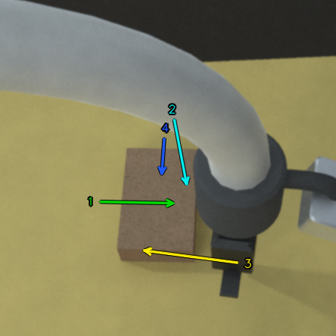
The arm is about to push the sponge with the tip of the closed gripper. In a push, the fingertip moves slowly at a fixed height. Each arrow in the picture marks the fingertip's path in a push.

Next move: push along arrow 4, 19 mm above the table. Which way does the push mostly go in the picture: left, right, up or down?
down

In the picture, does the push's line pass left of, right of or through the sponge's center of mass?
Through it

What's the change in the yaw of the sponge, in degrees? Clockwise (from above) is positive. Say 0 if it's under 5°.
0
